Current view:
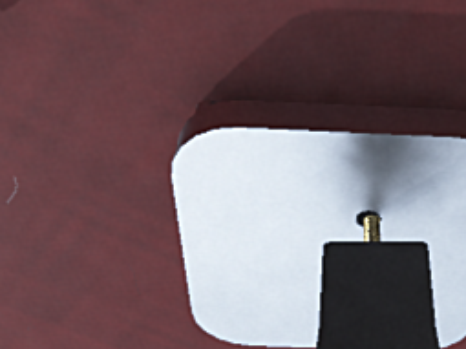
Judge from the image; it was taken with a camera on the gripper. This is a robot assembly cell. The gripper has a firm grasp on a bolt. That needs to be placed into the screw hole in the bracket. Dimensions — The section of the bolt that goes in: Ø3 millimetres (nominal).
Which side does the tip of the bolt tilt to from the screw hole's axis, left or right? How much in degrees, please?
0°
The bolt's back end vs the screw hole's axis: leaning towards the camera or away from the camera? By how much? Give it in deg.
Hard to tell from this view: somewhere between 6° towards and 22° away. A closer look or another angle would help.
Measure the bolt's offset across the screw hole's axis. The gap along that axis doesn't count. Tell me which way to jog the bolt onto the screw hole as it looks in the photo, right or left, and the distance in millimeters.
Left, 0.6 millimeters
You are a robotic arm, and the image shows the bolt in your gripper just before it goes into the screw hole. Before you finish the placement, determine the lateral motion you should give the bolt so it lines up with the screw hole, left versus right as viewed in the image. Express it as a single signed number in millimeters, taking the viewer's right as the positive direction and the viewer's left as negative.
-0.6 mm
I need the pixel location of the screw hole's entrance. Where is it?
(368, 219)
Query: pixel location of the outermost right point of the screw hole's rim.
(380, 219)
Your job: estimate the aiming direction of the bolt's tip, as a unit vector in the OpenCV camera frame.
[0.01, -0.71, 0.71]
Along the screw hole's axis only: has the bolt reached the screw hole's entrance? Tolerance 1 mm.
yes
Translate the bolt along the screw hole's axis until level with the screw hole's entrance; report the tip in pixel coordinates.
(371, 219)
